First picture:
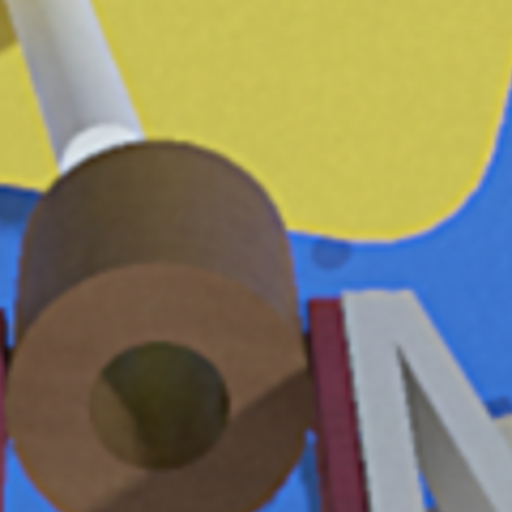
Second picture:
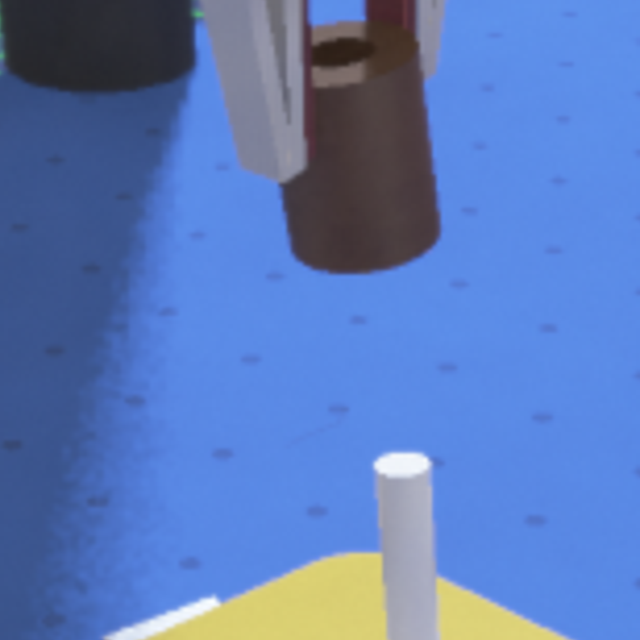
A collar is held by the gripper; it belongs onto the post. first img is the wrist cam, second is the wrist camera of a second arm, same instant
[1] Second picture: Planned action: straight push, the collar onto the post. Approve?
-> Not yet. Swing the collar's rear end 4° right and 6° to the far side, pivoting on its leading end. Move the collar 2.2 mm right and 1.6 mm to the near side. Then push it straight on.
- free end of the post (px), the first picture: (107, 169)
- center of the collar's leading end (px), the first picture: (155, 266)
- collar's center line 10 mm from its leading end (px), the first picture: (157, 334)
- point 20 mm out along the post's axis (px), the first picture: (147, 281)
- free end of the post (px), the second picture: (402, 464)
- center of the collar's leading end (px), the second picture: (366, 239)
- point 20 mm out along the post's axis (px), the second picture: (390, 287)
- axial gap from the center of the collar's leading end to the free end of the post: 24.6 mm
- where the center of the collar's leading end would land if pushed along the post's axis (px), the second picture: (381, 459)
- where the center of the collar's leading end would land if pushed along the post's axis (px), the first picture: (105, 130)
